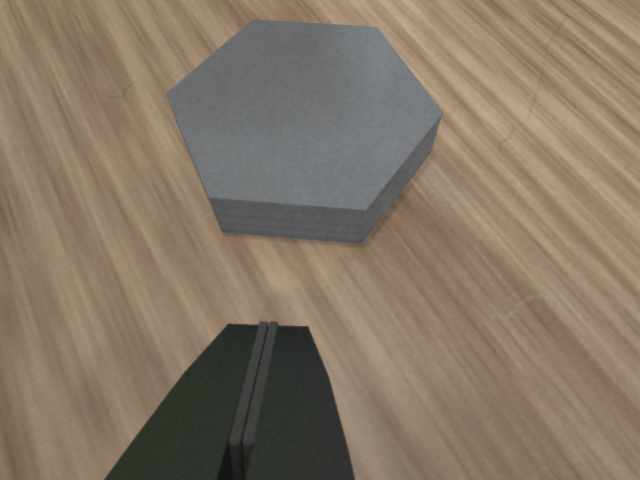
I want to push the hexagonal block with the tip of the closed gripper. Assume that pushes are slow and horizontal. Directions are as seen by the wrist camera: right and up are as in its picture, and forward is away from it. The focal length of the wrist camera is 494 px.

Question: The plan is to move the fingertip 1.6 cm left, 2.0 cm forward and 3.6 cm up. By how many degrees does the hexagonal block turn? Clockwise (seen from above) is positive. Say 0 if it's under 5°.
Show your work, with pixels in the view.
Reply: The push goes from (269, 344) to (204, 156).
In the view, it goes mostly up.
The center of mass is at (303, 124).
The push's line passes left of the center of mass.
Pushing up, left of the center of mass, turns it clockwise.
Answer: 27

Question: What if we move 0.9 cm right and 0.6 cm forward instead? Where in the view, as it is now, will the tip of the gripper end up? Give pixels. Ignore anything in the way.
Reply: (324, 338)

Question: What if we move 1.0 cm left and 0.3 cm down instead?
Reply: (214, 359)
